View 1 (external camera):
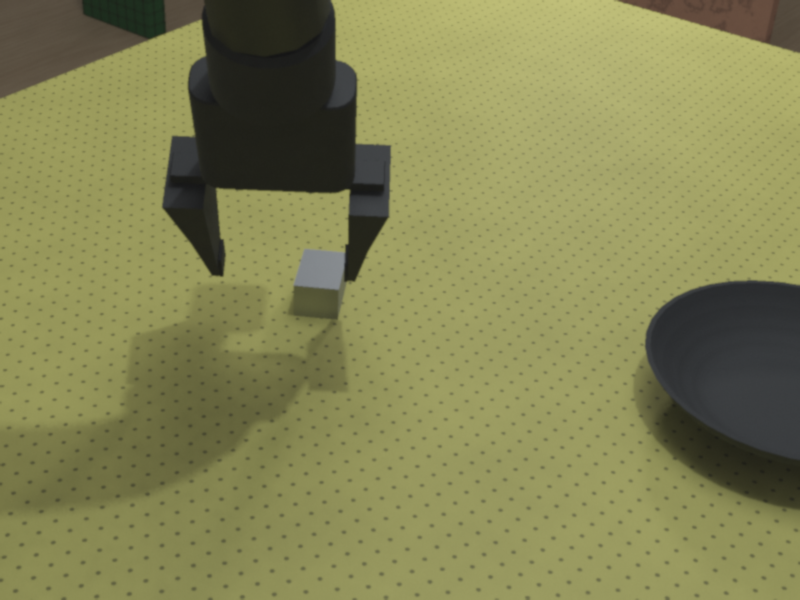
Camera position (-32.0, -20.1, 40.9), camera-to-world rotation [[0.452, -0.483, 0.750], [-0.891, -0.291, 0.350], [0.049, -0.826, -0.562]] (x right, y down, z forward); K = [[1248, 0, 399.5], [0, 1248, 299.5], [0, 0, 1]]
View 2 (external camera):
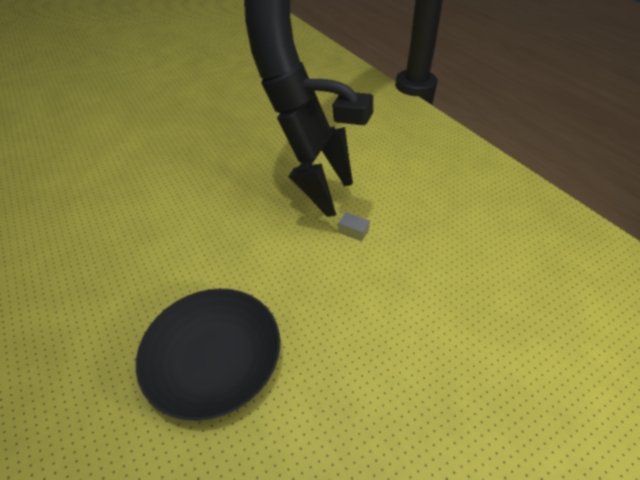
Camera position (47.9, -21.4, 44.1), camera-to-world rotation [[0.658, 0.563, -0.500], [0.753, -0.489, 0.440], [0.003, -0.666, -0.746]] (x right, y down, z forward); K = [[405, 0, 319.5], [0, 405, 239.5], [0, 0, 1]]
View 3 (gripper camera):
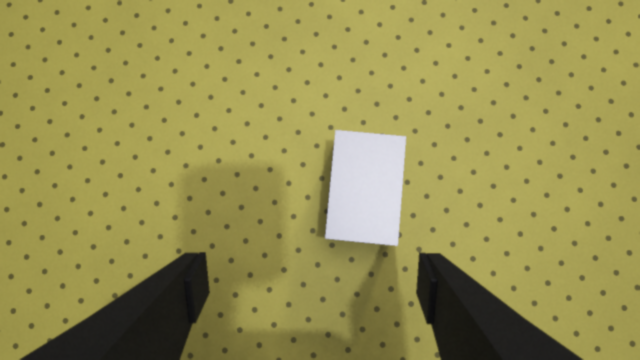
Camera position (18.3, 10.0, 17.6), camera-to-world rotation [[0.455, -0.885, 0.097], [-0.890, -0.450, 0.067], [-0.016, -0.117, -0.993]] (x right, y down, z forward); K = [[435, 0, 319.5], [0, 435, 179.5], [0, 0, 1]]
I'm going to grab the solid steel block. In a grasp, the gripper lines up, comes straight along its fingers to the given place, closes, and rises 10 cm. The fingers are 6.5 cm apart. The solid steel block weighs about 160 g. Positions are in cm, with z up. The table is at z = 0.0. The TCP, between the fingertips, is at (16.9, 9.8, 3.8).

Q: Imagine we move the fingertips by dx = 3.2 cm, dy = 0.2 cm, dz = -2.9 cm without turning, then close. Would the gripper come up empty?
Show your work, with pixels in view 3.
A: Open fingertips: (263, 188) and (432, 188)
Their height above the table: 0.9 cm
Way in: clear.
The fingers overlap it by 1.6 cm from their tips.
Width at the pads: 2.5 cm
Once gripped, the pads press on it head-on.
Weight: about 160 g
Center of mass: (363, 189)
The pads can hold that.
Answer: No.
